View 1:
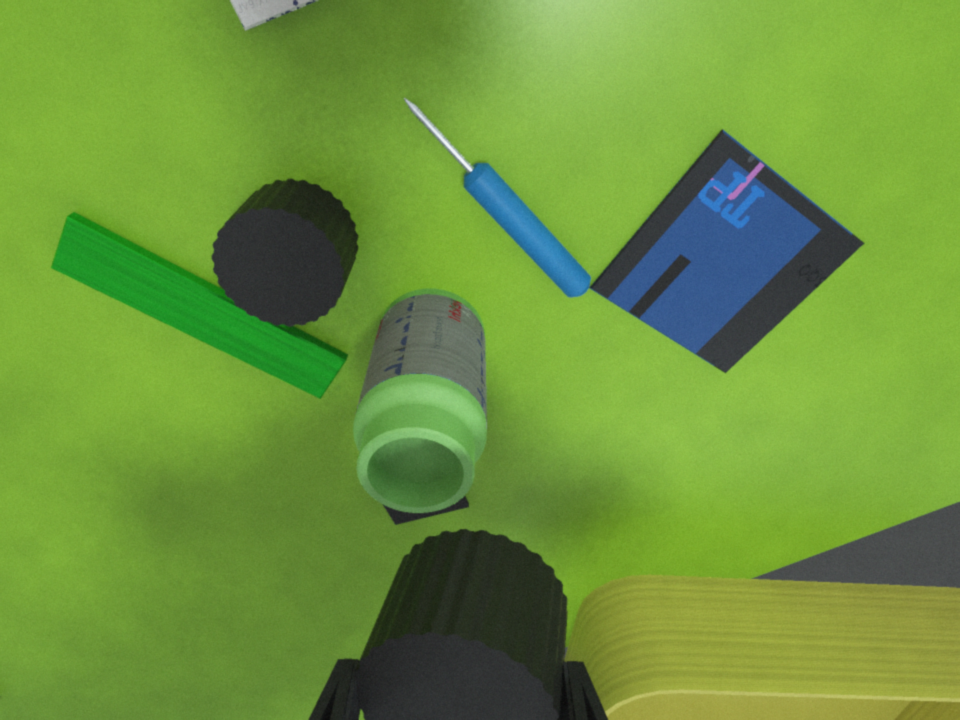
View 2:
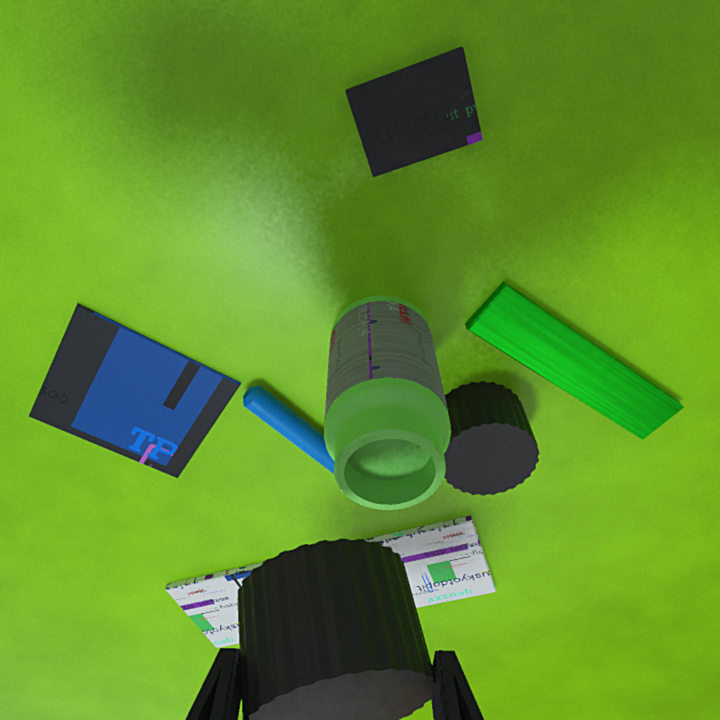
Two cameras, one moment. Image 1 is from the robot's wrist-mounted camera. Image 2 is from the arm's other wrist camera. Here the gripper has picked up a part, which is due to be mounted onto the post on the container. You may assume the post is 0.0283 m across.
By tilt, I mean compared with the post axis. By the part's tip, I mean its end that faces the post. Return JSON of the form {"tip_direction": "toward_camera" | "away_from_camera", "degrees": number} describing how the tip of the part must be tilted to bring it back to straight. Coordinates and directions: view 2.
{"tip_direction": "away_from_camera", "degrees": 9}
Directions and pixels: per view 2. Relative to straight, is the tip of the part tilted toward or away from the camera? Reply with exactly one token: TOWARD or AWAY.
TOWARD
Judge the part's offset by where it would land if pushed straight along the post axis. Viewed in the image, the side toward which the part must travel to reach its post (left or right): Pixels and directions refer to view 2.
Right
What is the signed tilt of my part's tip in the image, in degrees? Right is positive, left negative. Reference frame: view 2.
-11°
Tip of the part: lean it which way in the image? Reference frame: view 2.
Right
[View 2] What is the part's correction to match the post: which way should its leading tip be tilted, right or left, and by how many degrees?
Right, 11 degrees
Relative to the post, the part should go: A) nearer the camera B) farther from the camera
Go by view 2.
B
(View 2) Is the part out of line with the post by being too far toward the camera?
Yes
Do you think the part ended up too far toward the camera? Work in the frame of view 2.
Yes
